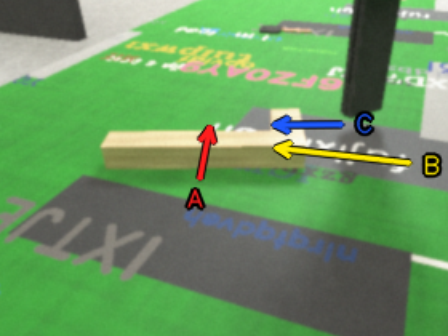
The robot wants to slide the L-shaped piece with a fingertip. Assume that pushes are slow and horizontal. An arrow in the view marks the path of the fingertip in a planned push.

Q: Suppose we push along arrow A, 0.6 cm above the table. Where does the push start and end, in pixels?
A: From (200, 177) to (209, 128)

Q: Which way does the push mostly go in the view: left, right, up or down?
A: up

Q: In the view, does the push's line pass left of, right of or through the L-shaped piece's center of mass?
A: Left of it

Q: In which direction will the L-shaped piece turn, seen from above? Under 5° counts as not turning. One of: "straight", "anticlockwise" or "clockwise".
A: clockwise
